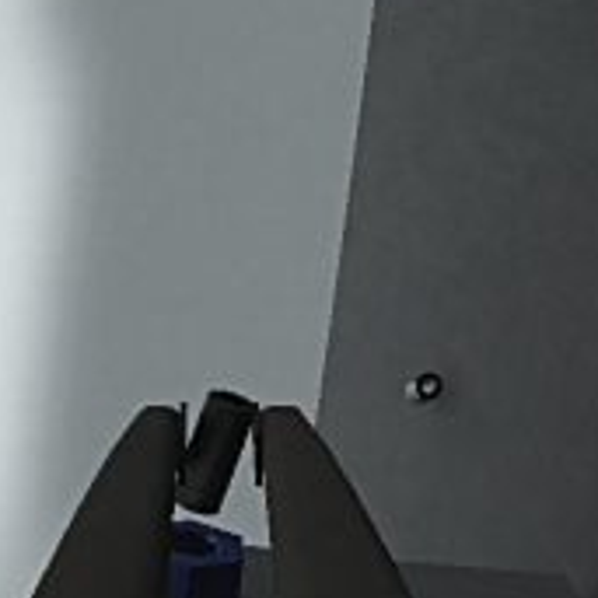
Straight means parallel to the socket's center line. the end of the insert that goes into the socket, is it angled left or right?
left
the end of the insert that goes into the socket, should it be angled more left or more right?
right
